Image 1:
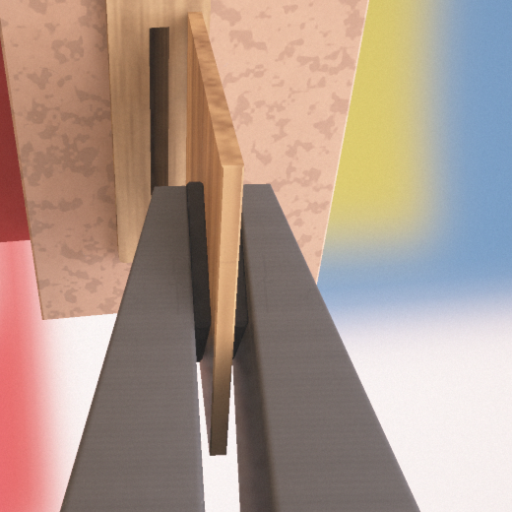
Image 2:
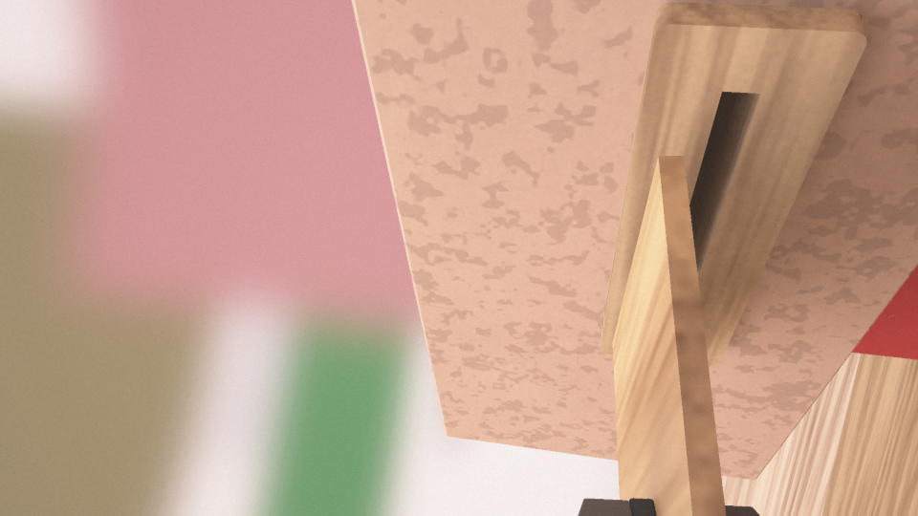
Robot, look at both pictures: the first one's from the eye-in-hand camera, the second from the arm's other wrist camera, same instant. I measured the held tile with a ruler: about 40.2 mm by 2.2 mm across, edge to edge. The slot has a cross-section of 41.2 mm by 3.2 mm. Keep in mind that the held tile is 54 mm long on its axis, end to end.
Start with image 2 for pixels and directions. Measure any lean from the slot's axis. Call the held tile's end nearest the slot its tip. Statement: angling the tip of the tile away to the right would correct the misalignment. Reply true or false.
true
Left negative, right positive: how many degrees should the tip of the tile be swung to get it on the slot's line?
5°
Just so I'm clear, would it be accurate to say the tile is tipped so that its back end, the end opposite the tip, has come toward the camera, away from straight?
No
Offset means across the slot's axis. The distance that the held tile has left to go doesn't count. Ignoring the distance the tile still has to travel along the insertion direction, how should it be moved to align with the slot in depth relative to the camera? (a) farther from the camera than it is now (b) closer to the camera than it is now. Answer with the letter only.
b
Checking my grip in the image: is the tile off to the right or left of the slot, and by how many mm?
Left, 5.8 mm
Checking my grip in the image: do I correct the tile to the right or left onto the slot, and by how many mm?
Right, 5.8 mm
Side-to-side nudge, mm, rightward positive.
5.8 mm
